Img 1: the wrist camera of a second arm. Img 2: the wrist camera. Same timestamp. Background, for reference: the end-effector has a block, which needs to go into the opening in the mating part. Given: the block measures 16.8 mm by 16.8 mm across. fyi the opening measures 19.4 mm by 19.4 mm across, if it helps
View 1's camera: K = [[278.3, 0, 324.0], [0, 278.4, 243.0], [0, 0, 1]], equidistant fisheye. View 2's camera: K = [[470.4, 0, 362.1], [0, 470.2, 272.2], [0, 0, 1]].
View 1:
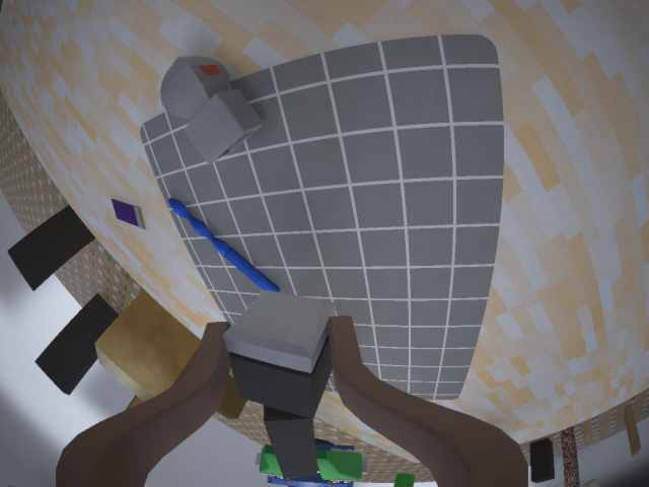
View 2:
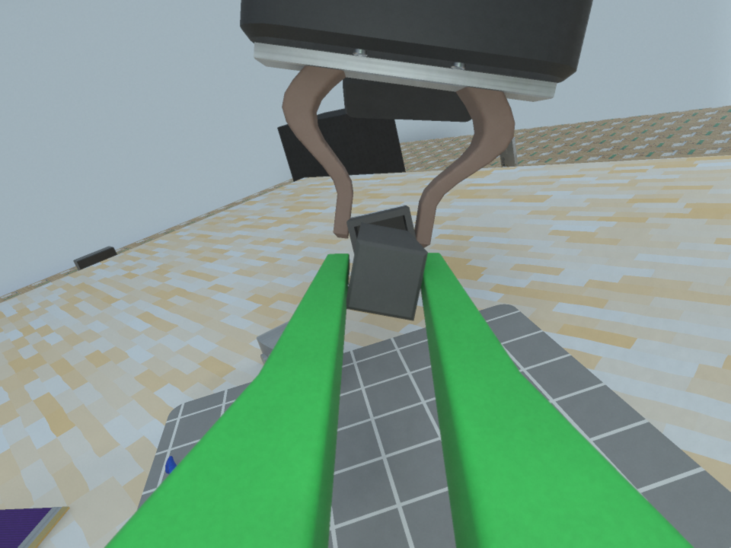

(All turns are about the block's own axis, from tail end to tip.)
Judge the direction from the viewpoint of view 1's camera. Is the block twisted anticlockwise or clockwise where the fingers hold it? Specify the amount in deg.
11° anticlockwise
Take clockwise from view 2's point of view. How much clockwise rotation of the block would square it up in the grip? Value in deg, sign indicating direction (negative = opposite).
-11
